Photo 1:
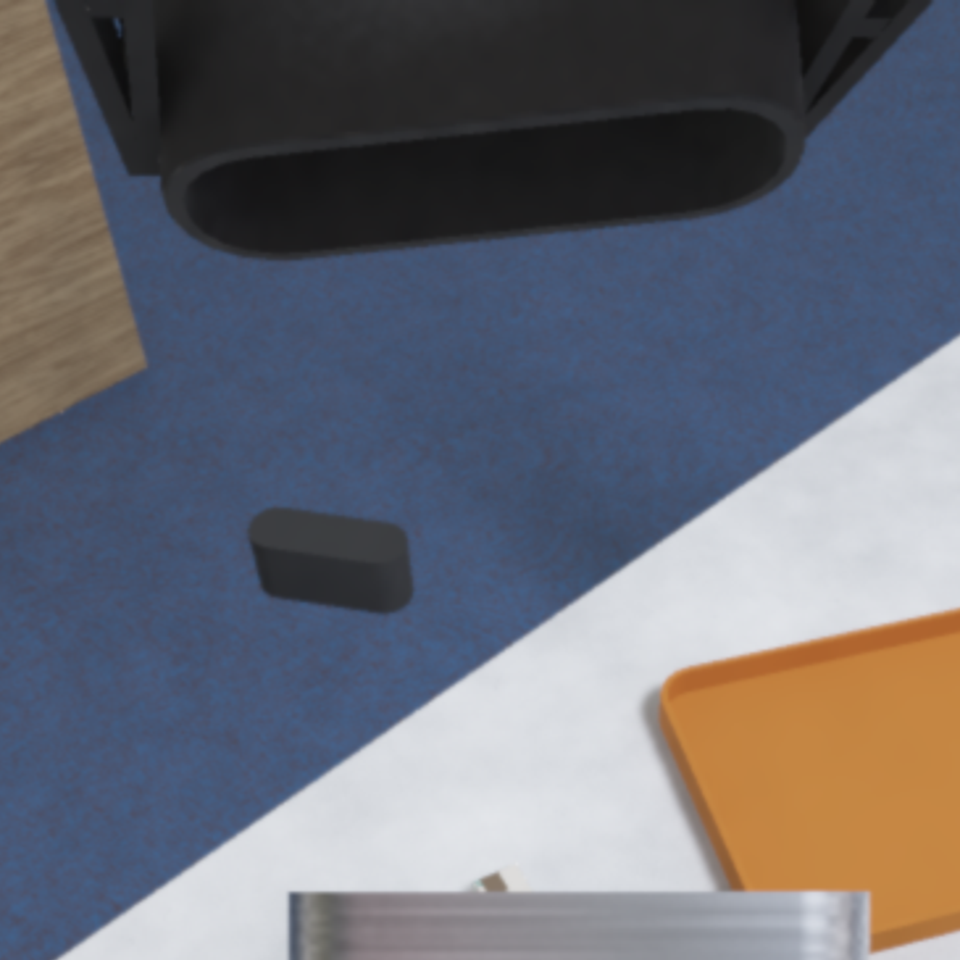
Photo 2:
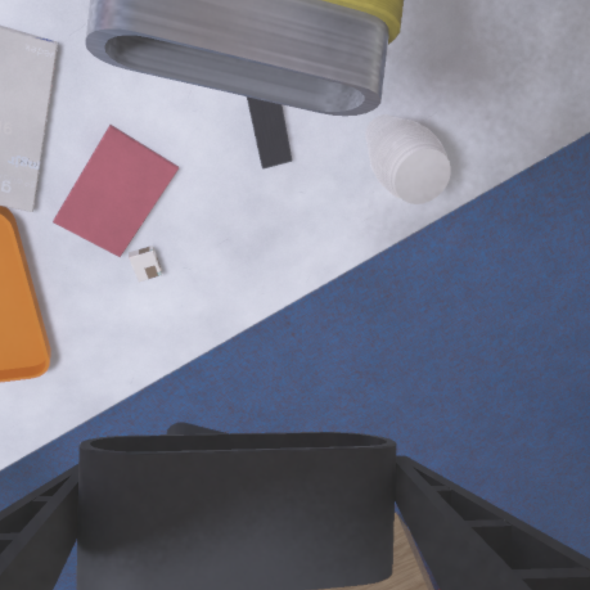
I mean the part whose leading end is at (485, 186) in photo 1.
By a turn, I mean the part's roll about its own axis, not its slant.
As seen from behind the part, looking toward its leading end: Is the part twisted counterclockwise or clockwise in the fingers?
Clockwise
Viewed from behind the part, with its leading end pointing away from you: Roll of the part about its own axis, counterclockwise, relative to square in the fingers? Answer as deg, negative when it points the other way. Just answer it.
-17
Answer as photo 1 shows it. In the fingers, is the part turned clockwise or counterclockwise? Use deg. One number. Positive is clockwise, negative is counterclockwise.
-17
